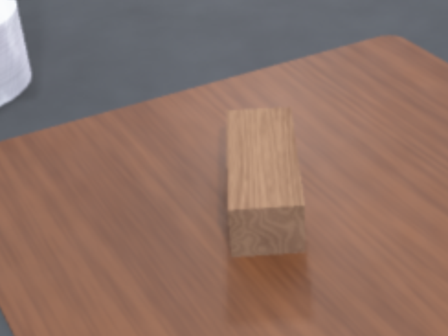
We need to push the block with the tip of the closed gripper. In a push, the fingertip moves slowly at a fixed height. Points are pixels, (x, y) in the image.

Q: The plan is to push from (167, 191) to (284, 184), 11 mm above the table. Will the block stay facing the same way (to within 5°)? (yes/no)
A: no
